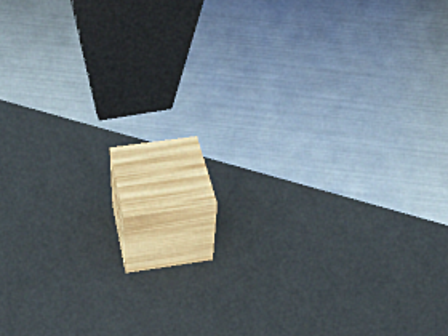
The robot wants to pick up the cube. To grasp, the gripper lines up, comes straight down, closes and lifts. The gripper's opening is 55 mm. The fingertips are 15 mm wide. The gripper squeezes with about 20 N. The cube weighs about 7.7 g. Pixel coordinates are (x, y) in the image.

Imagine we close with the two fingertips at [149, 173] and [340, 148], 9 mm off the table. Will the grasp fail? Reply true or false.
true
